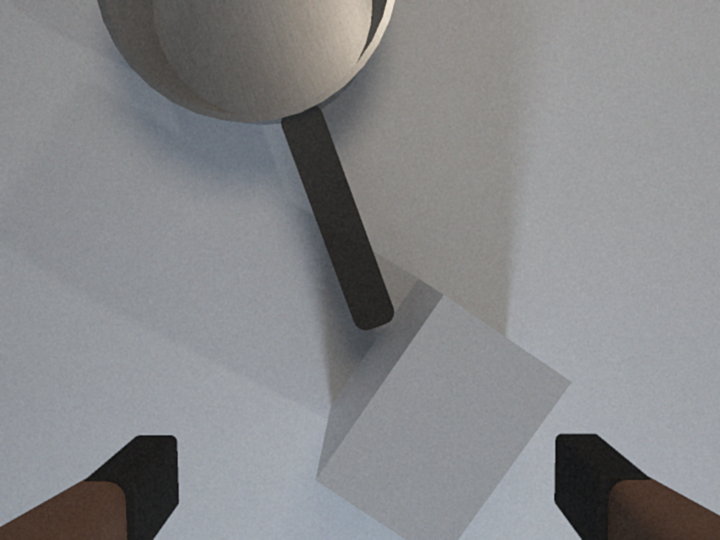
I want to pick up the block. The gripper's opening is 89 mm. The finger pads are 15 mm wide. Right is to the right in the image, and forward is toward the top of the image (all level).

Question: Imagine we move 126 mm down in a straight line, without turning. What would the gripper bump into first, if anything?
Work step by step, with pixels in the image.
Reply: Path of the gripper's tip: (365, 469) to (364, 349)
Height above the table: 172 mm to 47 mm
After 82 mm, a finger hits the block at (496, 392).
Answer: The block
